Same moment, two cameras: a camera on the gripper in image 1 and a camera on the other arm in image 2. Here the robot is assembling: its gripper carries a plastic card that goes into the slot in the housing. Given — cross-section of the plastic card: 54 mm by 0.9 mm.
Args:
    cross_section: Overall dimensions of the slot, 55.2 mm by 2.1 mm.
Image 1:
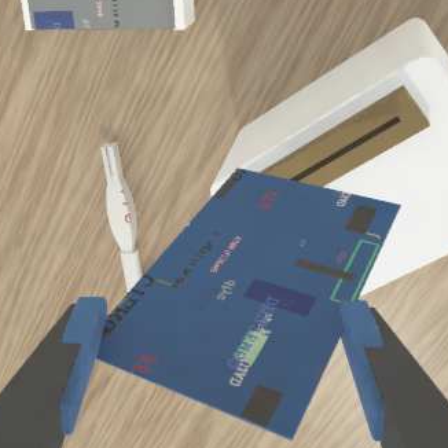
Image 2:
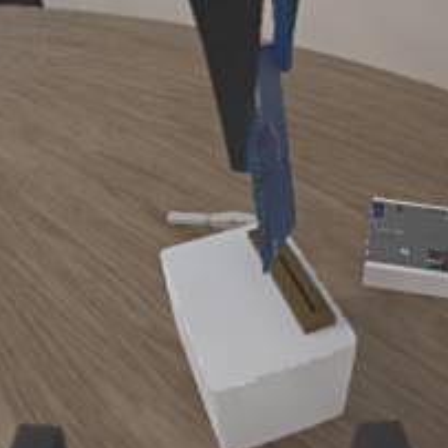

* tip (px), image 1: (314, 185)
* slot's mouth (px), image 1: (325, 161)
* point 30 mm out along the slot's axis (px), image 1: (318, 203)
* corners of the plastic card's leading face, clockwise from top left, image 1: (241, 168), (396, 203), (396, 205), (241, 170)
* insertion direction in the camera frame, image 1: [0.24, -0.35, 0.91]
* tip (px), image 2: (281, 246)
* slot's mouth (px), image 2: (288, 269)
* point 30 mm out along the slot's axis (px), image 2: (288, 216)
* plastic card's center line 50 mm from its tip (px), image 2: (269, 133)
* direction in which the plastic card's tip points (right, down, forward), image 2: [0.15, 0.88, 0.45]
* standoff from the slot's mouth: 11.0 mm
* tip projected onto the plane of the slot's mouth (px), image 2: (281, 264)
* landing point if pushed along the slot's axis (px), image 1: (317, 171)

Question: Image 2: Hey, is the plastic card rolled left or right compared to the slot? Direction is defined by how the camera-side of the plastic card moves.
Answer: left

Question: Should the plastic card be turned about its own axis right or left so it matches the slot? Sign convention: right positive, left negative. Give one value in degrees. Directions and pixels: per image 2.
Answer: 37

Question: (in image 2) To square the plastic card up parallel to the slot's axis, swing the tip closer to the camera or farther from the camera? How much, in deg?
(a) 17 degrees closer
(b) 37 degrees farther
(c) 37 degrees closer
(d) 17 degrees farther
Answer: d

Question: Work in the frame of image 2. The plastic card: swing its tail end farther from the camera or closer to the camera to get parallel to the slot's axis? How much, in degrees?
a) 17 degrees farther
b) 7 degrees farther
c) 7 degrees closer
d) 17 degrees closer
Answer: d

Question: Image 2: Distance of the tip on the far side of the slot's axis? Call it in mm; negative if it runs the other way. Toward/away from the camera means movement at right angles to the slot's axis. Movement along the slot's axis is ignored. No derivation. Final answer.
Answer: 3.2

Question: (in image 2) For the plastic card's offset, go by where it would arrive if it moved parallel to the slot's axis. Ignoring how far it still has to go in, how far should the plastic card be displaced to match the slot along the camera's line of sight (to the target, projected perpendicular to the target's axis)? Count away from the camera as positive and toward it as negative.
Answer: -3.2 mm

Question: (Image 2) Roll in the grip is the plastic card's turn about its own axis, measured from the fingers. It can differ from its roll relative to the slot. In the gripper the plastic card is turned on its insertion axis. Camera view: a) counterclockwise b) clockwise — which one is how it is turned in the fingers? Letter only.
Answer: a

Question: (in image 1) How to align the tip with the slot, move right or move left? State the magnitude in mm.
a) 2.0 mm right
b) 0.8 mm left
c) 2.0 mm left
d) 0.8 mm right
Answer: a
